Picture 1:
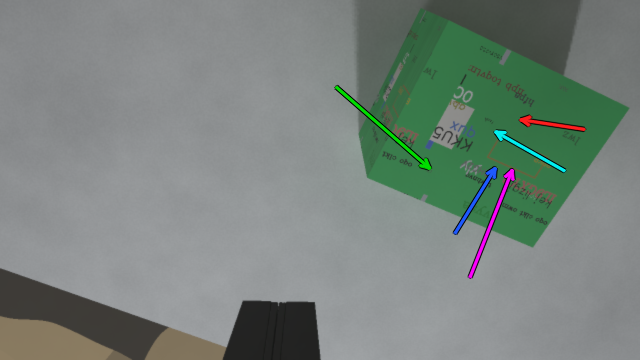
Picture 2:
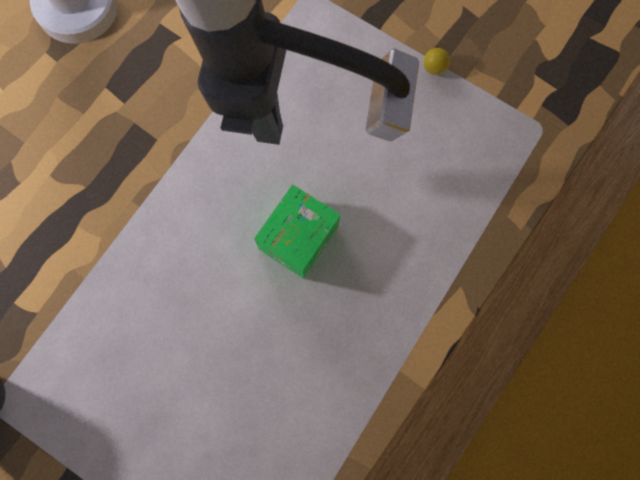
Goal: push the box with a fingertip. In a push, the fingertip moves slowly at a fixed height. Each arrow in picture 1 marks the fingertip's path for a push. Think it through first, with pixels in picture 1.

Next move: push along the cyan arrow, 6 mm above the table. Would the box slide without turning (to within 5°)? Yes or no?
Center of mass: [474, 122]
Path: [564, 170] to [496, 132]
Looking along the push, its line passes 1 mm left of the center of mass.
That leaves almost no lever to turn it.
Answer: Yes
